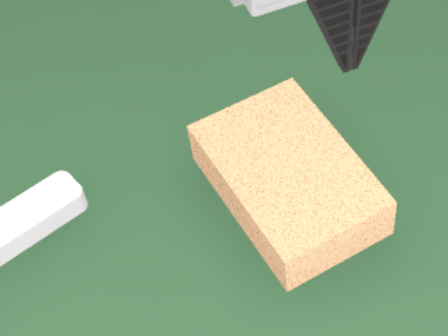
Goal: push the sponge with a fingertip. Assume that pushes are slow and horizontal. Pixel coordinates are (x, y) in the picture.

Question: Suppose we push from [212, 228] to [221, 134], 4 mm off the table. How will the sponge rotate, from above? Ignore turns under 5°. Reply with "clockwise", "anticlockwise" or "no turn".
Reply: clockwise
